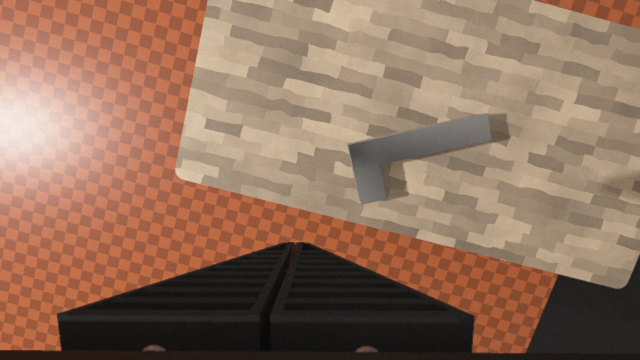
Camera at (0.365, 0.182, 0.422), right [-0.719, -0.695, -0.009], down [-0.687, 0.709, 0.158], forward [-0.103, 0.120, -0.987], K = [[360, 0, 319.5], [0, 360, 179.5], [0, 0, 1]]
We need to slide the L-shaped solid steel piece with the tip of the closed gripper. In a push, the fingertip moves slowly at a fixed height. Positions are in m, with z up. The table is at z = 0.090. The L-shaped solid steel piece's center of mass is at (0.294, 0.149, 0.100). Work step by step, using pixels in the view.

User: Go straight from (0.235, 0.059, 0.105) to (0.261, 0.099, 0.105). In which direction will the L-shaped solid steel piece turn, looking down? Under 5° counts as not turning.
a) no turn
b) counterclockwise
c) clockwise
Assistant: Center of mass: (406, 150)
Path: (530, 123) to (474, 136)
Looking along the push, its line passes 0.001 m left of the center of mass.
That leaves almost no lever to turn it.
Answer: a
